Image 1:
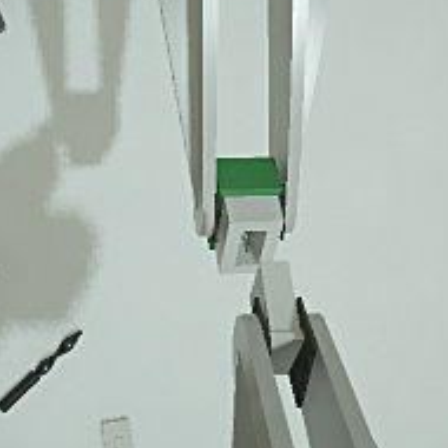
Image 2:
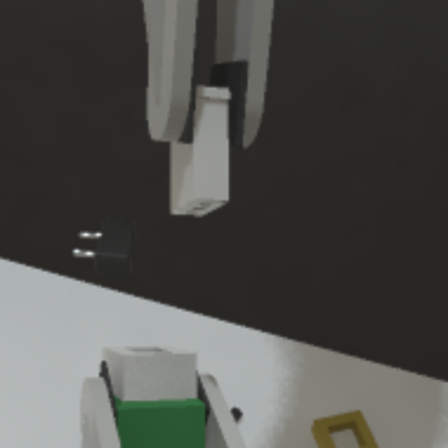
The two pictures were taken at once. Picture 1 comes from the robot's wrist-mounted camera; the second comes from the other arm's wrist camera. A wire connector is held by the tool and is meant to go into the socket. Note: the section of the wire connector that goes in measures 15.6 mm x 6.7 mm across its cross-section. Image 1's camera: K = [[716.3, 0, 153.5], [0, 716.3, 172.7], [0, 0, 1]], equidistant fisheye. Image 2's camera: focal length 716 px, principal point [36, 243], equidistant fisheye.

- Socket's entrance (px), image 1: [250, 248]
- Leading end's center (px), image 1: [268, 278]
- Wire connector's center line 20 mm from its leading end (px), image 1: [279, 353]
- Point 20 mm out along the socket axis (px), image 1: [262, 306]
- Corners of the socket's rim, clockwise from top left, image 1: [242, 231], [267, 230], [258, 264], [234, 266]
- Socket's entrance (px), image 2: [146, 349]
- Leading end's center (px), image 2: [198, 208]
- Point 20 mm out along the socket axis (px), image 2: [146, 259]
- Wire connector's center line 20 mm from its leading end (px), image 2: [197, 107]
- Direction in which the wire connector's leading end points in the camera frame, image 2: [-0.04, 0.99, -0.12]
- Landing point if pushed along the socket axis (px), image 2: [200, 358]
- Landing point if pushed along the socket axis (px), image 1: [248, 190]
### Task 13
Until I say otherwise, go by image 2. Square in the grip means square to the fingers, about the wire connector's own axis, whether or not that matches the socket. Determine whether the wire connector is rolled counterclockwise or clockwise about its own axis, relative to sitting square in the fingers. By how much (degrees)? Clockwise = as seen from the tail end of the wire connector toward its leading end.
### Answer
0.0 degrees
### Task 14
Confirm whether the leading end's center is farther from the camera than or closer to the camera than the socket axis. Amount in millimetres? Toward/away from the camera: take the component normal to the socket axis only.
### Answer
Closer, 23.2 mm
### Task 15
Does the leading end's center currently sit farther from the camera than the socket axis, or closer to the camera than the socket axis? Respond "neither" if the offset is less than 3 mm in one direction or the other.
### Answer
Closer
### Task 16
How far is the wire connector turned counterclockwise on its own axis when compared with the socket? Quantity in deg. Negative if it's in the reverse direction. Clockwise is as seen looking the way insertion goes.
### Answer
0.0
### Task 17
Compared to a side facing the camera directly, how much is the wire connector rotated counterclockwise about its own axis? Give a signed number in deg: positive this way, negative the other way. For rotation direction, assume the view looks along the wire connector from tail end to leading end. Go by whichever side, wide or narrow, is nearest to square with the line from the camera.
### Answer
+17.4
